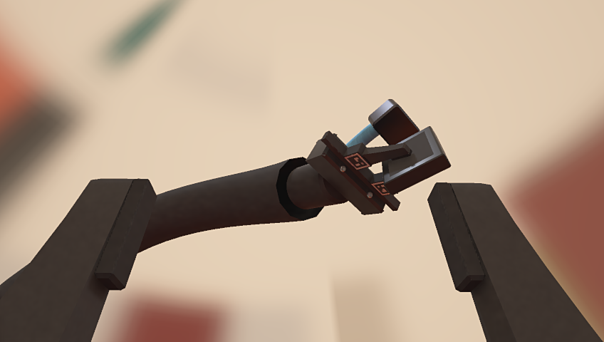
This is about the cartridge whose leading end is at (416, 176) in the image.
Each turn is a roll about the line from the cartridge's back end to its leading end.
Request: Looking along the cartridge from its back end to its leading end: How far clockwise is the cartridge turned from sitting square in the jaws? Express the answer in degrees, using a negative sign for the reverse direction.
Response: -7
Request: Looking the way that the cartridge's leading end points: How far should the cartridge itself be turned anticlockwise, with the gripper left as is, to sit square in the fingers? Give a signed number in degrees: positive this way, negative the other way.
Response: -7
